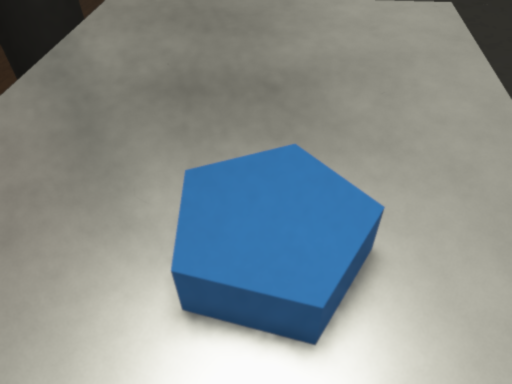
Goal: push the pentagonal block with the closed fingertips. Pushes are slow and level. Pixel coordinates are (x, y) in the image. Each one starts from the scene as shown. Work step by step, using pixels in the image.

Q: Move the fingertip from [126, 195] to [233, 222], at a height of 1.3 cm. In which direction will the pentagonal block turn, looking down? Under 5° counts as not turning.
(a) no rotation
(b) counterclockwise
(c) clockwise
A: Center of mass: [270, 232]
Looking along the push, its line passes 0.1 cm left of the center of mass.
That leaves almost no lever to turn it.
Answer: a

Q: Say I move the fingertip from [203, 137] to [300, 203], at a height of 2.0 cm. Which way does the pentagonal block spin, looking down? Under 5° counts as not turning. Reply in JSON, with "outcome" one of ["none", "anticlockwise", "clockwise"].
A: Center of mass: [270, 232]
Looking along the push, its line passes 1.6 cm left of the center of mass.
Pushing on the left turns it clockwise.
Answer: {"outcome": "clockwise"}

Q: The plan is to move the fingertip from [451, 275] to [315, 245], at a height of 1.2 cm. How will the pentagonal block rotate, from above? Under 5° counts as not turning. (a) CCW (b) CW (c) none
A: Center of mass: [270, 232]
The line of the push goes through the center of mass.
That leaves almost no lever to turn it.
Answer: c
